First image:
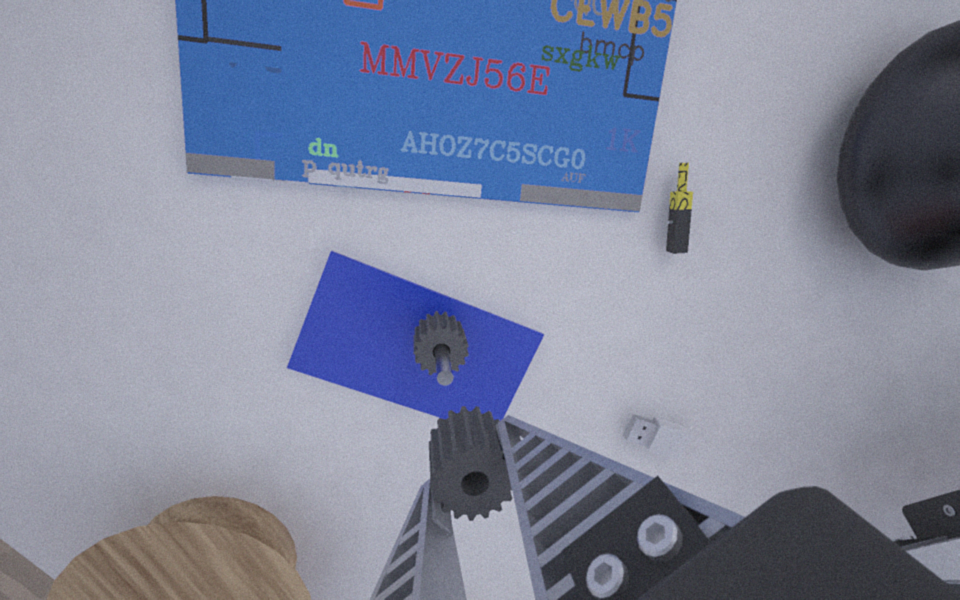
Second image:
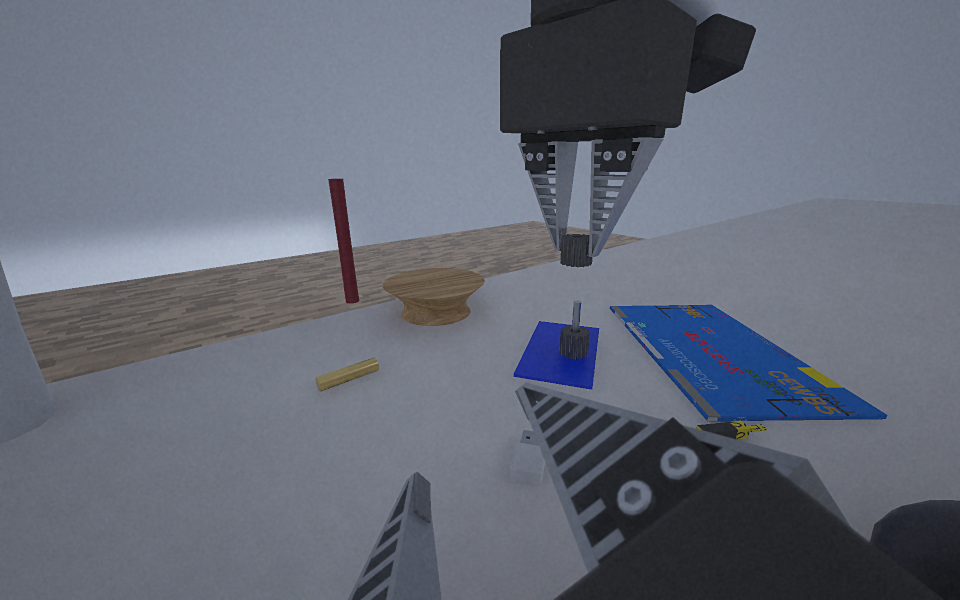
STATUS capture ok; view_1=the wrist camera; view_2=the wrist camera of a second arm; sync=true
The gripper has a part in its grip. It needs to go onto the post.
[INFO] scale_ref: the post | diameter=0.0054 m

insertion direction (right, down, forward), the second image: [0.01, 0.94, 0.35]
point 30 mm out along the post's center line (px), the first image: x=452, y=426
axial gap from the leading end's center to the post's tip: 3.0 cm
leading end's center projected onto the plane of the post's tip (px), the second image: x=572, y=304
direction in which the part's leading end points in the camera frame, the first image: [-0.14, -0.26, 0.96]
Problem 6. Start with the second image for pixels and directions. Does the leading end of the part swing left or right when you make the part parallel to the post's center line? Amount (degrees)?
0 degrees
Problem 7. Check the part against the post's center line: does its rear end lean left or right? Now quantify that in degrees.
0 degrees
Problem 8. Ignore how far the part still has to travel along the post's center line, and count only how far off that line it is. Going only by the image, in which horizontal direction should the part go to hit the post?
Rightward
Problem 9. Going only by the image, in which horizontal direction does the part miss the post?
Leftward
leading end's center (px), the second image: x=575, y=263
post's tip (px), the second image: x=577, y=301
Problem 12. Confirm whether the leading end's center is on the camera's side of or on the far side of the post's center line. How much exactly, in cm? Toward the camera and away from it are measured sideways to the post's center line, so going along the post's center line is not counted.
0.5 cm to the camera's side
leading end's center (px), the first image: x=467, y=440
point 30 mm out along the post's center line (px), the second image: x=580, y=260
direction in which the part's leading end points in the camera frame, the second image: [0.01, 0.94, 0.35]
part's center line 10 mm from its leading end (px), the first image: x=471, y=462
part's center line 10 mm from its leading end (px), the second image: x=576, y=248
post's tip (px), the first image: x=445, y=378
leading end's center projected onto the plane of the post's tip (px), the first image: x=457, y=390
